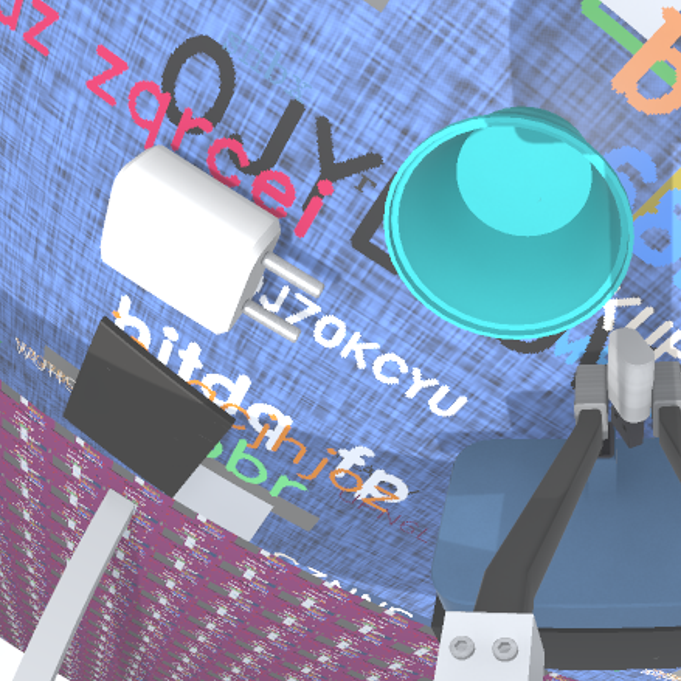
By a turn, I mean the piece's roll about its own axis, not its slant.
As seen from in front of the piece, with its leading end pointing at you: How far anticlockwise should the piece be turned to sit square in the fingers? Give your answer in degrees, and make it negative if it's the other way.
26

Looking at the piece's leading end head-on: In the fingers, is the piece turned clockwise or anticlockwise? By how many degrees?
clockwise, 26 degrees

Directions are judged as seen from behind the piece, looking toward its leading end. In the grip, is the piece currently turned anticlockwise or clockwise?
anticlockwise

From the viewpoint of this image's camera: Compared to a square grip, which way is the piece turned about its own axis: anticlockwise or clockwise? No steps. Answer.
anticlockwise
